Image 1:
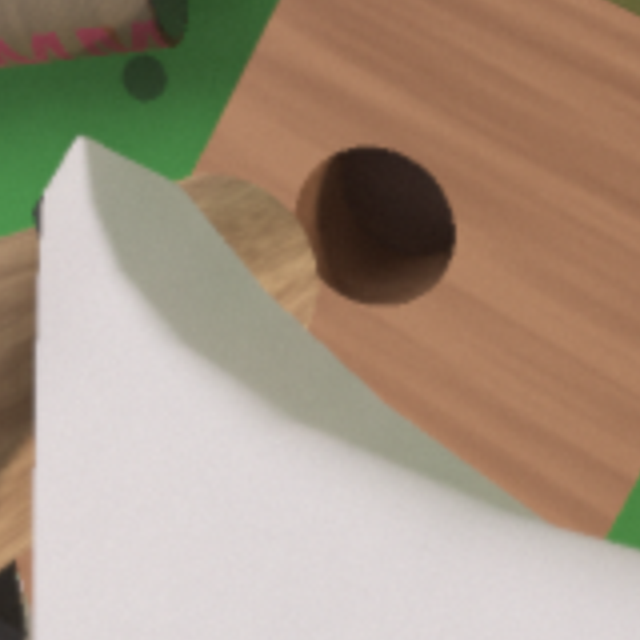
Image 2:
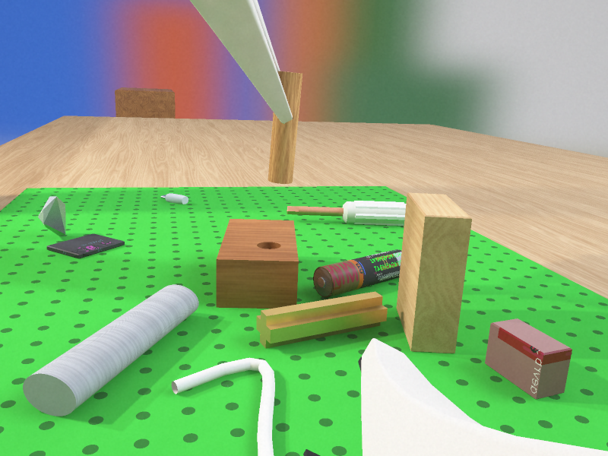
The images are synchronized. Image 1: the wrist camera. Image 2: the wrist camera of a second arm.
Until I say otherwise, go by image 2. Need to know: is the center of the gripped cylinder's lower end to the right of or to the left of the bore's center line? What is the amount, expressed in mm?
Right, 5.3 mm

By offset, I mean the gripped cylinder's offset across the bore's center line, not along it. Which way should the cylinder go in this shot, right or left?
It should go left.

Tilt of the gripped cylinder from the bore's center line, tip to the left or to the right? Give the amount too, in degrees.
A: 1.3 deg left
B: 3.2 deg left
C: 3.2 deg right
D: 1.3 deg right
B

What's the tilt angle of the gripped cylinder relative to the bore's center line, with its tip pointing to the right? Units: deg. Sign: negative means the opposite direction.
-3.2

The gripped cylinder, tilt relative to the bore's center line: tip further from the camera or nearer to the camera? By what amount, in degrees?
Further, 1.1 deg
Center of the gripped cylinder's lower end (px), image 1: (219, 273)
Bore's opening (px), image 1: (373, 226)
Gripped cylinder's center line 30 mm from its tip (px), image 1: (71, 349)
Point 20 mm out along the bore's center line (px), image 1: (333, 268)
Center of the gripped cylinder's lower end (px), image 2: (280, 181)
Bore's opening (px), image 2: (268, 245)
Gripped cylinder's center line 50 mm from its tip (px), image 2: (288, 90)
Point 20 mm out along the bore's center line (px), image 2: (269, 212)
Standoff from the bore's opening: 38.1 mm
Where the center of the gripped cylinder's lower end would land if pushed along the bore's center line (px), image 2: (278, 245)
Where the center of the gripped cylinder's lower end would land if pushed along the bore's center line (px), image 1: (320, 193)
